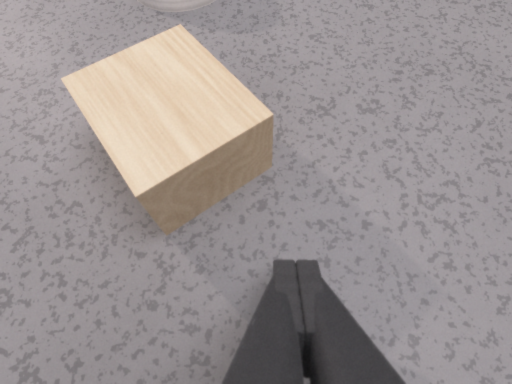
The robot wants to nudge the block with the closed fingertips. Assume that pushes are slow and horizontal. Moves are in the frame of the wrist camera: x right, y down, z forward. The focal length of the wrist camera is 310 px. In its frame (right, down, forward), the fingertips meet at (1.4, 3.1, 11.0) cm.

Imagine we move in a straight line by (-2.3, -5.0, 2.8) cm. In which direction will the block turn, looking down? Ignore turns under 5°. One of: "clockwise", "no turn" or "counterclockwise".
counterclockwise

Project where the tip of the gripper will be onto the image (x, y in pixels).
(236, 150)

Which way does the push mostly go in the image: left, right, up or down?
up

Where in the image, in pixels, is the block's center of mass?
(173, 125)

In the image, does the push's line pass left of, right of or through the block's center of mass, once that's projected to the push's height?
Right of it
